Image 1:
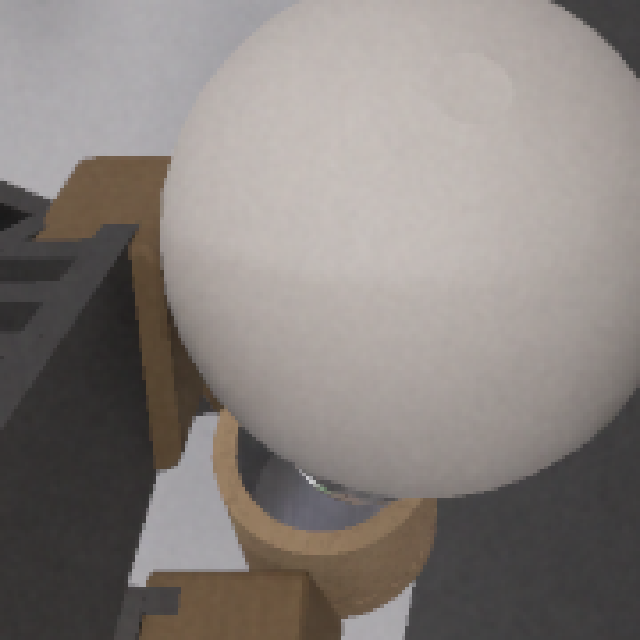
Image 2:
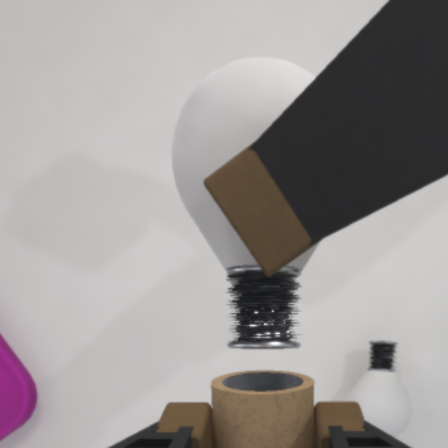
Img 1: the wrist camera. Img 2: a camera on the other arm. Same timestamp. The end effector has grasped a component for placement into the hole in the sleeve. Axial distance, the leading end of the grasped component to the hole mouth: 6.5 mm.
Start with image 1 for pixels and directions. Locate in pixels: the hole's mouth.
[325, 444]

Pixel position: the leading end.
[367, 424]

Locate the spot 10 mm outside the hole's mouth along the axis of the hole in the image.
[318, 406]

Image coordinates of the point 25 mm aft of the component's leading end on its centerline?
[401, 314]

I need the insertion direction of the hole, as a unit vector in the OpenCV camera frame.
[-0.04, 0.52, 0.85]

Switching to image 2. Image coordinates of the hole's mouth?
[262, 381]

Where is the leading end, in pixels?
[264, 348]

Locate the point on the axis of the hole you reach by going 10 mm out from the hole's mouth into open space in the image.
[262, 335]

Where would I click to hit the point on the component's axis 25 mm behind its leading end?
[263, 232]

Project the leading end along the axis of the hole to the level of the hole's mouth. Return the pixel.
[264, 376]

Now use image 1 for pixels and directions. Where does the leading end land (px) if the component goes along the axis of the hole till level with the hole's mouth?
[369, 449]

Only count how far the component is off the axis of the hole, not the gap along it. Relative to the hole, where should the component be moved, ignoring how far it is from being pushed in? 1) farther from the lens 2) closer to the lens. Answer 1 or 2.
1

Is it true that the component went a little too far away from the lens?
No

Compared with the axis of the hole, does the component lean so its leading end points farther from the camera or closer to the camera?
Farther

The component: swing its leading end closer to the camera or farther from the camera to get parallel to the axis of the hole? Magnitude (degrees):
1.9° closer

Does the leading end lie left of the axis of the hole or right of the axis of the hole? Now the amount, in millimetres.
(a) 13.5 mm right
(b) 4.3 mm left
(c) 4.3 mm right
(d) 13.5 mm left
c

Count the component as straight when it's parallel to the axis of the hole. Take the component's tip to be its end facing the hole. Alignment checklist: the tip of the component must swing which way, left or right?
right
